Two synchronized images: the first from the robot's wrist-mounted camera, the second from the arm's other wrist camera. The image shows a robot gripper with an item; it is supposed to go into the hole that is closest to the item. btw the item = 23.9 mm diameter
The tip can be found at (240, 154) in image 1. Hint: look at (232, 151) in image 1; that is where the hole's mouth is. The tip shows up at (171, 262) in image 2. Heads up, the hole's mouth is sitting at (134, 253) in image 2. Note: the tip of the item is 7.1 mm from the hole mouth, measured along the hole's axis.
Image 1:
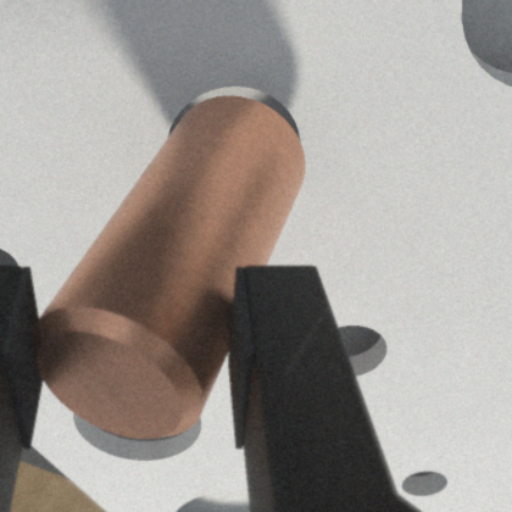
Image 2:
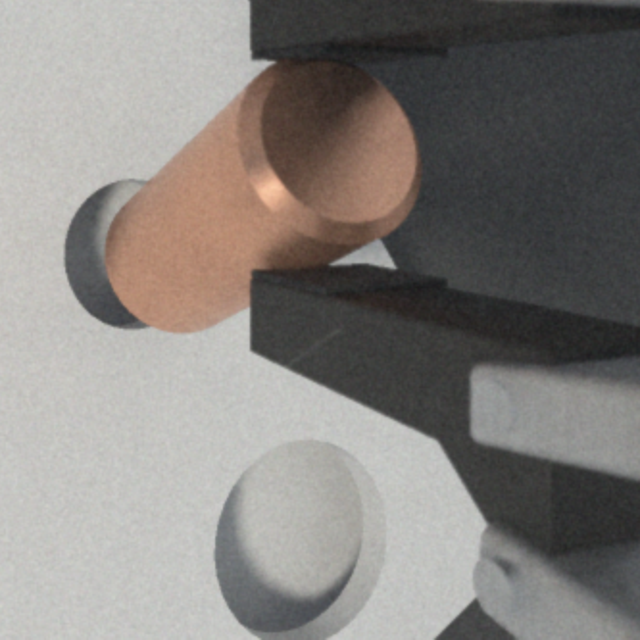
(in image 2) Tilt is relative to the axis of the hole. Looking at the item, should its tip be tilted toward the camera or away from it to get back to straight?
toward
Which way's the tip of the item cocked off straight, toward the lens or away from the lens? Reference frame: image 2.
Away
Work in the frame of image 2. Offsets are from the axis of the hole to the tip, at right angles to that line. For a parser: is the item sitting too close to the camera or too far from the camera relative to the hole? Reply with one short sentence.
It is too far from the camera.
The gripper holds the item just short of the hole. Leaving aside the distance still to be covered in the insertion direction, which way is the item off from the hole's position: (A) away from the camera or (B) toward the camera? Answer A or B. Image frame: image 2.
A
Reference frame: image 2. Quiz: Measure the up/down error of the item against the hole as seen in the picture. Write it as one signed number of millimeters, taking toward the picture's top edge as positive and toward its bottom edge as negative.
-1 mm
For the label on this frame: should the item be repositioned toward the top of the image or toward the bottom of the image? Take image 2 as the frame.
Top
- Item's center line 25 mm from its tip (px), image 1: (191, 241)
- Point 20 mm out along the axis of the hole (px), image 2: (189, 259)
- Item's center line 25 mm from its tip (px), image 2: (234, 216)
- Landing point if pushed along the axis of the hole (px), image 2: (152, 260)
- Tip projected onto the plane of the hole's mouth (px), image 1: (240, 134)
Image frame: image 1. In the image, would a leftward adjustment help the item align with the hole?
Yes
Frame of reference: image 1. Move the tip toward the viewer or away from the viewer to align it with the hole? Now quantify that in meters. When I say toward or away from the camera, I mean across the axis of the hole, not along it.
0.003 m away
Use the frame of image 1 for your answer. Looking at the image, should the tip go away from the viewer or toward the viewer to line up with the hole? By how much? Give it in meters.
0.003 m away
